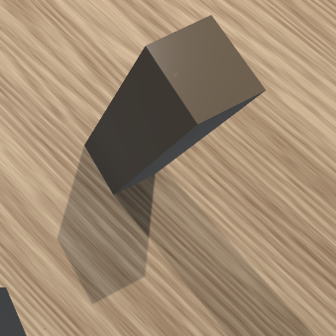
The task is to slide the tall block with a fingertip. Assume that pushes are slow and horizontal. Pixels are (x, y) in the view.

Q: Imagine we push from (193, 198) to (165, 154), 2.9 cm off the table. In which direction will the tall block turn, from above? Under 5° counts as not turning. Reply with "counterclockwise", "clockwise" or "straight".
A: counterclockwise
